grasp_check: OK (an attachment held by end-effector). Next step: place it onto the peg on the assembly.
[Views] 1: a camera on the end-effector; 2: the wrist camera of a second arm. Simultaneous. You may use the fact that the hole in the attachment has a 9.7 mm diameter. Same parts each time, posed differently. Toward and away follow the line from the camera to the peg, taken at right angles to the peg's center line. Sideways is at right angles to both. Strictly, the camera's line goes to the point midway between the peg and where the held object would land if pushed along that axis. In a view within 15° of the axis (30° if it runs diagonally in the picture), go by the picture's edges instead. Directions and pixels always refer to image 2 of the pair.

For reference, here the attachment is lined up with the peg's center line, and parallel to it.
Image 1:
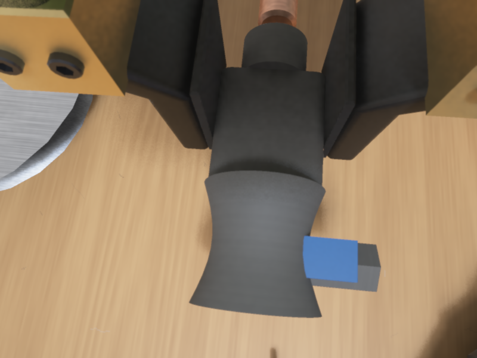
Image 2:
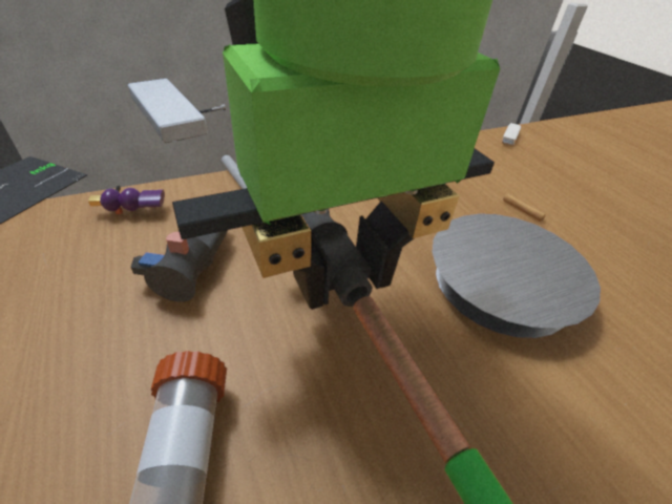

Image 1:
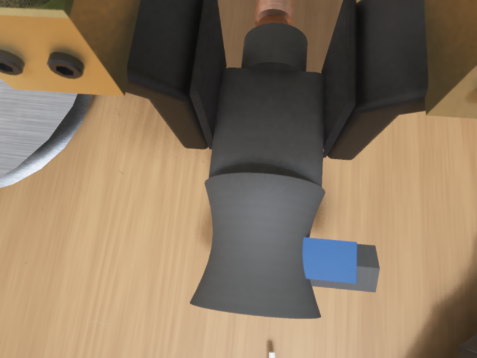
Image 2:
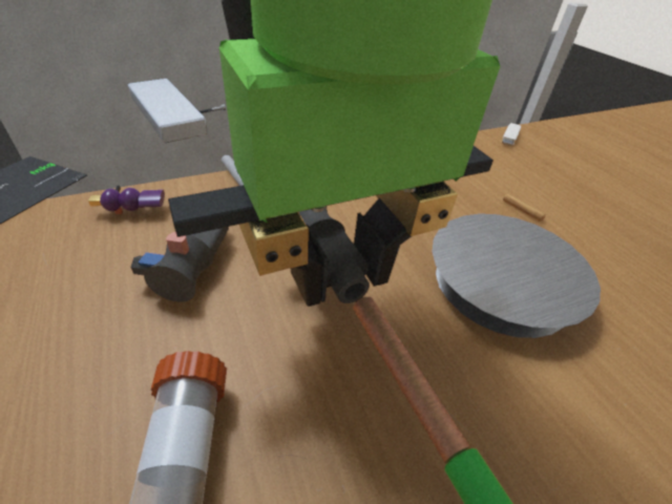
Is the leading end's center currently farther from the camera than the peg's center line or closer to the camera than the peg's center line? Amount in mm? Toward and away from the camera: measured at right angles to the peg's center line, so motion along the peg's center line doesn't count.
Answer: Closer, 1.5 mm

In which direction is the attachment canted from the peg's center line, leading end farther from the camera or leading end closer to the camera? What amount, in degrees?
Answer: 0.0°

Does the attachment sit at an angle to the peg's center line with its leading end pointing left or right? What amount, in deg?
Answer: 0.0°

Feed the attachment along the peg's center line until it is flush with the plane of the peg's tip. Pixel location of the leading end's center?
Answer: x=360, y=301

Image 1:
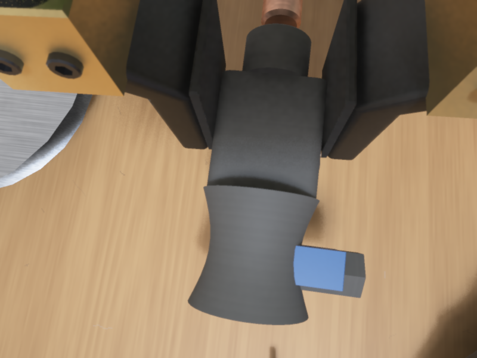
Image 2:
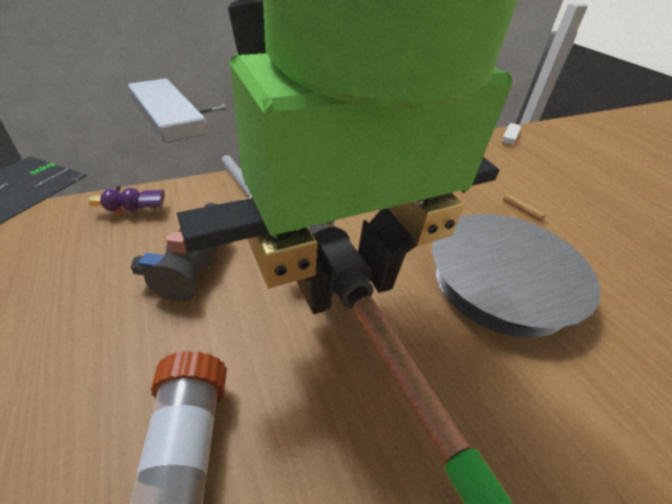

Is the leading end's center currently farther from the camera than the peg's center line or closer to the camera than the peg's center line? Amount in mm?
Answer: Farther, 0.1 mm

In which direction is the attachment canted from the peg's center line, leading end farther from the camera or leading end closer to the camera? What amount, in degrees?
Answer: Closer, 5.5°

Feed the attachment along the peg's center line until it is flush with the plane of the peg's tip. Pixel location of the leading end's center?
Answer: x=362, y=302

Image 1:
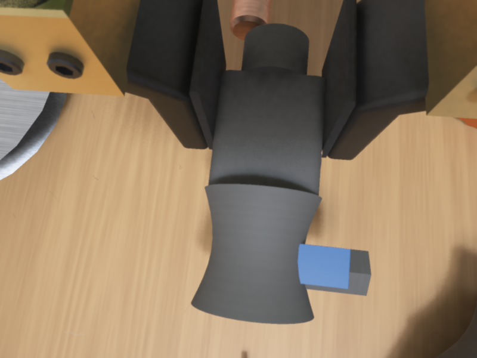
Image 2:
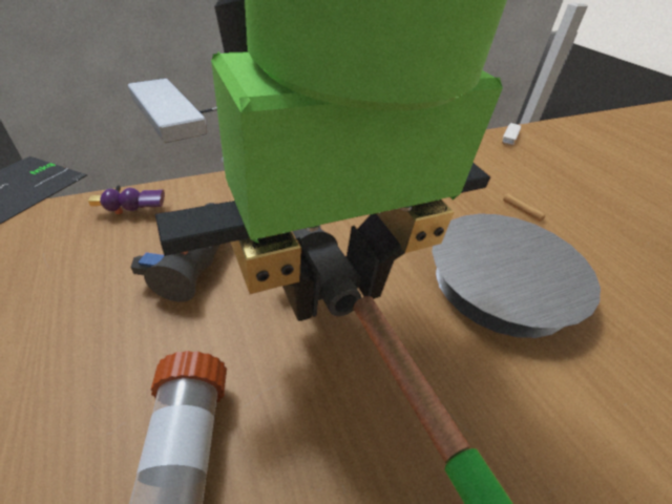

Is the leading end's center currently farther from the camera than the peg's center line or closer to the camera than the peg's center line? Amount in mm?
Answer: Closer, 2.7 mm

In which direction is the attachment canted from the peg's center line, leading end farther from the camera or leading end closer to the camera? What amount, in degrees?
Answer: Closer, 3.9°

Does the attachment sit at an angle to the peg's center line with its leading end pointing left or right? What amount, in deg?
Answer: Right, 1.4°

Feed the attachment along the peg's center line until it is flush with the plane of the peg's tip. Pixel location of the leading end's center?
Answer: x=348, y=307

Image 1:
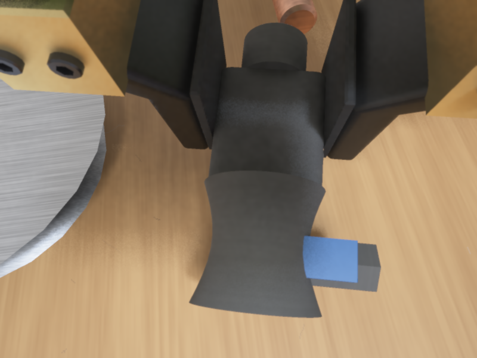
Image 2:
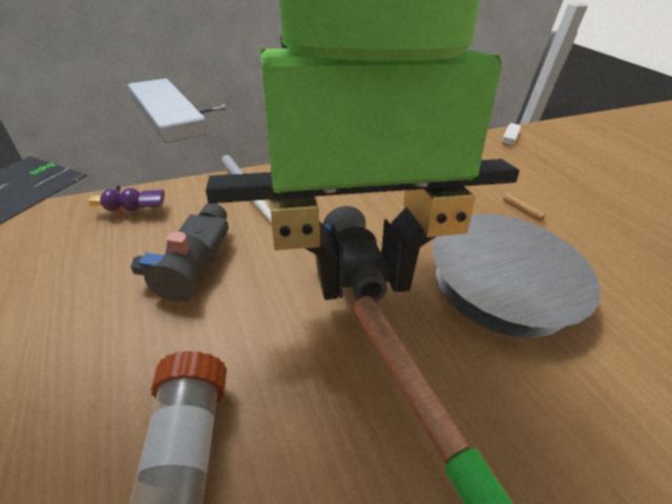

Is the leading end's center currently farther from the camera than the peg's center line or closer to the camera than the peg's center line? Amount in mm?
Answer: Farther, 3.4 mm

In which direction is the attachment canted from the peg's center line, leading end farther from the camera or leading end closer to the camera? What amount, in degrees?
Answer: Closer, 15.8°

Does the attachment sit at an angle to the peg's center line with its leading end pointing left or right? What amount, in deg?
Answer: Left, 7.9°

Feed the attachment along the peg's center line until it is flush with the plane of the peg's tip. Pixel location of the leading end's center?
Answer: x=376, y=299
